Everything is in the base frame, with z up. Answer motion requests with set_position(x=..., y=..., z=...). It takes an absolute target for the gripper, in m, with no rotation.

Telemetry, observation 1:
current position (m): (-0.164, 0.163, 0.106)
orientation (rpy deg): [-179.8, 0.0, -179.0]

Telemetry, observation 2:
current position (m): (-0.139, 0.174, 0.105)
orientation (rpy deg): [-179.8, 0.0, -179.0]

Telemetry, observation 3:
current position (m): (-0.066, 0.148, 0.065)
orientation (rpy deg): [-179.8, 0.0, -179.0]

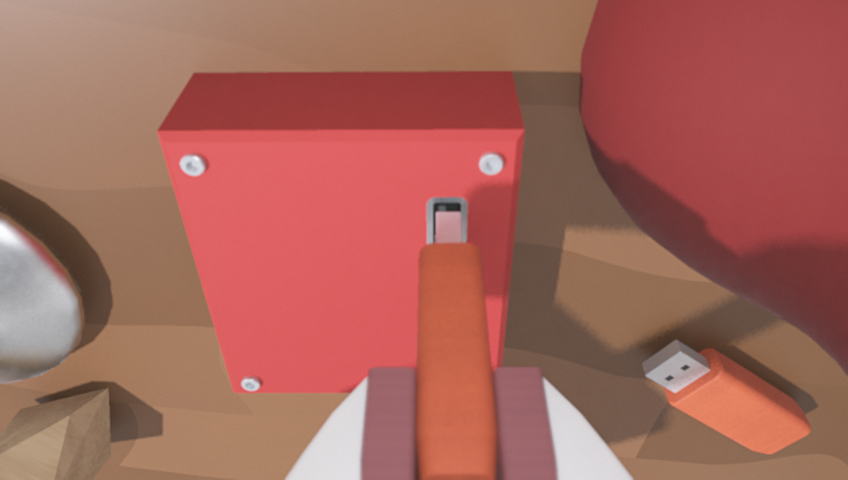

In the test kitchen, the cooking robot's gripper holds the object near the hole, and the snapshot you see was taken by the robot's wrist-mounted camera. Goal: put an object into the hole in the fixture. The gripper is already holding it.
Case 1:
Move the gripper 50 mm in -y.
set_position(x=-0.066, y=0.098, z=0.065)
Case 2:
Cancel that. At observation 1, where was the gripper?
(-0.164, 0.163, 0.106)
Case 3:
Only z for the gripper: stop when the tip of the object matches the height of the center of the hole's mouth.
set_position(x=-0.066, y=0.148, z=0.063)
